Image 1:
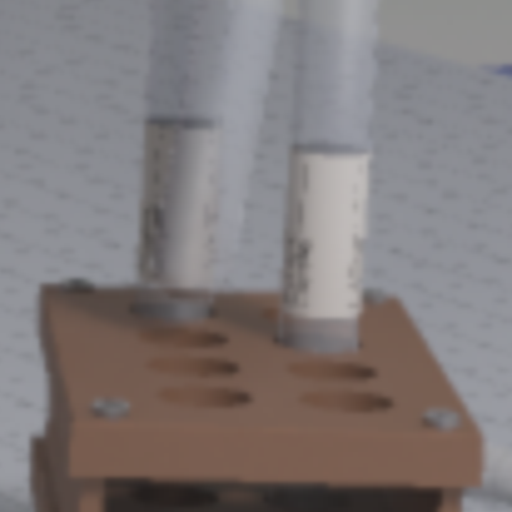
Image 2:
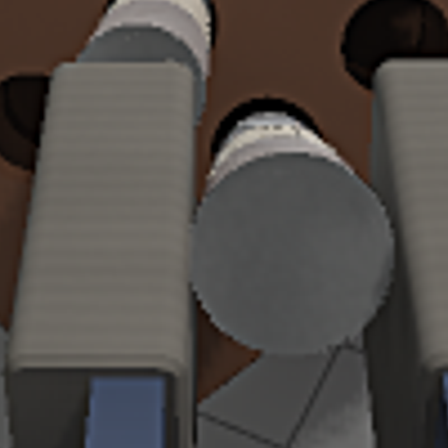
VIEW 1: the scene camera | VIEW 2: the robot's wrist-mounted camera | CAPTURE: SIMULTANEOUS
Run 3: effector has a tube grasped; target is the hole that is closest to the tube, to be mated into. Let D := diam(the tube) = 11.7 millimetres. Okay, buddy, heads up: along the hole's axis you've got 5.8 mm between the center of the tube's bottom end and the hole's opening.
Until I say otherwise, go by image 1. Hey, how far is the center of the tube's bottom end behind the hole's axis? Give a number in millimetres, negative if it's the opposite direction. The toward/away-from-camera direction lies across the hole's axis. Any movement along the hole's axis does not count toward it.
-0.1
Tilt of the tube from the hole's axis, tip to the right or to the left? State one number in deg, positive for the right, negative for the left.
-7
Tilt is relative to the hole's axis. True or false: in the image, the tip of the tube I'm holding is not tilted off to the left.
False
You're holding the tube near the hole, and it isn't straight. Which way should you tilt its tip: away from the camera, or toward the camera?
toward
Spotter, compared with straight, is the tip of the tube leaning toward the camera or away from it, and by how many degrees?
Away from the camera, 4°
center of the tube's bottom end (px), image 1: [185, 299]
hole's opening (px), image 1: [183, 338]
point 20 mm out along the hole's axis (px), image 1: [190, 204]
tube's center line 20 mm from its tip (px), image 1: [209, 169]
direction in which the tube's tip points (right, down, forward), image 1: [-0.20, 0.96, 0.18]
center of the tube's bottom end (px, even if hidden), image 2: [269, 162]
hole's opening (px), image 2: [267, 153]
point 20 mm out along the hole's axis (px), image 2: [272, 187]
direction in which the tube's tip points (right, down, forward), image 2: [0.02, 0.09, 1.00]
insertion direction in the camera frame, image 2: [0.00, -0.05, 1.00]
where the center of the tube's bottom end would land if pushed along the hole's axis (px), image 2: [267, 152]
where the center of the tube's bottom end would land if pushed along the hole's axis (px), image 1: [183, 338]
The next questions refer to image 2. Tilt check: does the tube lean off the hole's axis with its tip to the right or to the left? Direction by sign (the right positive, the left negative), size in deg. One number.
1
